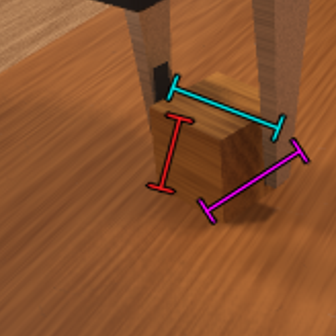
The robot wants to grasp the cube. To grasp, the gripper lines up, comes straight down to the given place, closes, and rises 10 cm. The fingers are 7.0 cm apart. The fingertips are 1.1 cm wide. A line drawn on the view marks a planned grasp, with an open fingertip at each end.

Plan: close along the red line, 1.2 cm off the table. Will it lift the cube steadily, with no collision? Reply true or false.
false
